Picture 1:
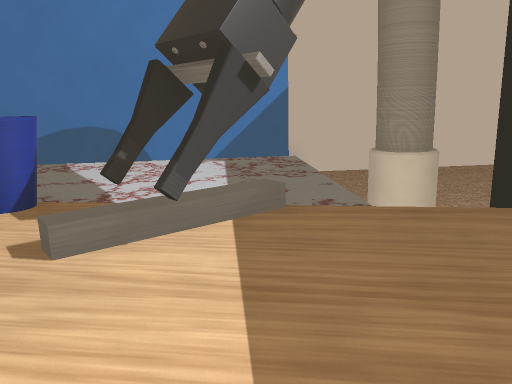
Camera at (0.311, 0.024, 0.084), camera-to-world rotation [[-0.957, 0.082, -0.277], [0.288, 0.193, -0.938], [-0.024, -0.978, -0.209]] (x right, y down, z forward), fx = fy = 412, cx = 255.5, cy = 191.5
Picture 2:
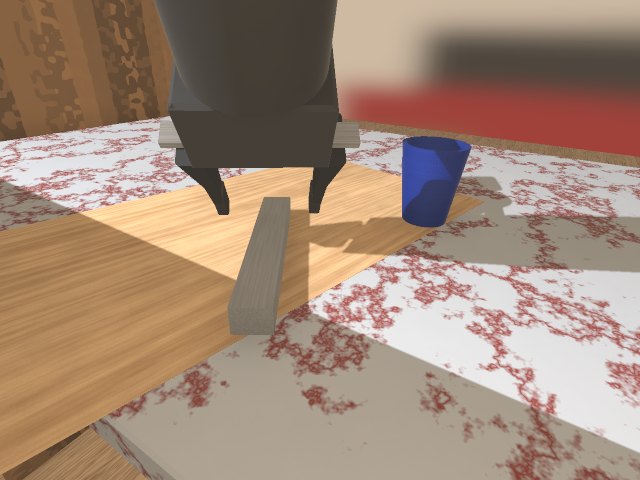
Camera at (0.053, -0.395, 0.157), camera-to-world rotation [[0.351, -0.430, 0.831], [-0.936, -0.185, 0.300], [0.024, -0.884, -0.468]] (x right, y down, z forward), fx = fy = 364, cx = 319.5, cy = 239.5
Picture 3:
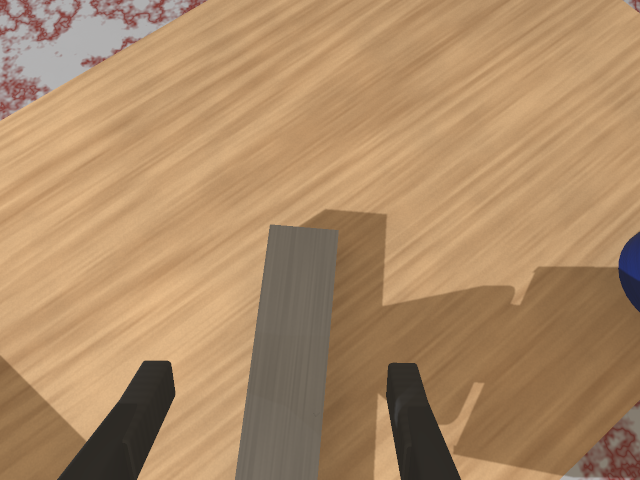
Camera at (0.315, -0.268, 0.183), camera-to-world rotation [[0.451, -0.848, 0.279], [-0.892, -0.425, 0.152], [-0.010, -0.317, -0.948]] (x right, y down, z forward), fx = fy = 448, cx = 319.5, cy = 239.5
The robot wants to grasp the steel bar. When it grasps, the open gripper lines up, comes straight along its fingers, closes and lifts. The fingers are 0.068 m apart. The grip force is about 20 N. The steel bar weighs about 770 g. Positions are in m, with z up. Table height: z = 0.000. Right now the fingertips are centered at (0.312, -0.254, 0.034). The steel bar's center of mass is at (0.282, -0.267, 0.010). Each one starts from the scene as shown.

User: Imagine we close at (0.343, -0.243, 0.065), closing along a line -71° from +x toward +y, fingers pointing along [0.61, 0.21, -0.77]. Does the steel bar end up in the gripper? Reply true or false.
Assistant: false

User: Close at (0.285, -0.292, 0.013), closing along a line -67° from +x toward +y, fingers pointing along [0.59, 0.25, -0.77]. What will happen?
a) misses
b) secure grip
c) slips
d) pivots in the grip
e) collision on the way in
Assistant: e

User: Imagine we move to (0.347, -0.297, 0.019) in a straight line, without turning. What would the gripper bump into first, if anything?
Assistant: The steel bar

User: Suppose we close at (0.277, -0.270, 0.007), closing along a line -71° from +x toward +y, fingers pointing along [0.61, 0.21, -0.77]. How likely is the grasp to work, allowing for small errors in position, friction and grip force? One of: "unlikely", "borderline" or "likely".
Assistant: likely

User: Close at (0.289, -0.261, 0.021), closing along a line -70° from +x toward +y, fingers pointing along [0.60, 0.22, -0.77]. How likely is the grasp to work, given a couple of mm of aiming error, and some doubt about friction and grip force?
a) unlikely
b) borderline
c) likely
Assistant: c

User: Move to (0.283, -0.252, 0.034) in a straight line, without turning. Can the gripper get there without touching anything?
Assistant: Yes

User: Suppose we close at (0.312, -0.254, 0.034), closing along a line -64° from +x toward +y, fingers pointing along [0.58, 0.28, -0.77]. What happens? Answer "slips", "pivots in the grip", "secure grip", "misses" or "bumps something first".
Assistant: misses

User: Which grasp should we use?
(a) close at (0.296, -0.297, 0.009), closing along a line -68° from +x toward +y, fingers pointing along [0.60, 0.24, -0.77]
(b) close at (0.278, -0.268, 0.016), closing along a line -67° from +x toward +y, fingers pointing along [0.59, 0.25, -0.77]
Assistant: (b)

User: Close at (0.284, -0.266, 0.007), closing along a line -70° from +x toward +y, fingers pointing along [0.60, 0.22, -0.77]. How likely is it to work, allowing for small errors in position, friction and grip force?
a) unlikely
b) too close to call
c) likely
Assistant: c

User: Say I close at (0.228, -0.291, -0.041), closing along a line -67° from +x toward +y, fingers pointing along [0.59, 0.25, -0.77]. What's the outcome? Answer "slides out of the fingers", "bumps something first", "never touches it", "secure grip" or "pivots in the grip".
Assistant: bumps something first

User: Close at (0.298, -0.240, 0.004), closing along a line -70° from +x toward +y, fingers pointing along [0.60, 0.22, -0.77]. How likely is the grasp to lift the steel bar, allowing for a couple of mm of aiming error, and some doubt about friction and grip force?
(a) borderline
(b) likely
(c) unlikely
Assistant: a

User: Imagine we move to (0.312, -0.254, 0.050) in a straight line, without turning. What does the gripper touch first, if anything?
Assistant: Nothing
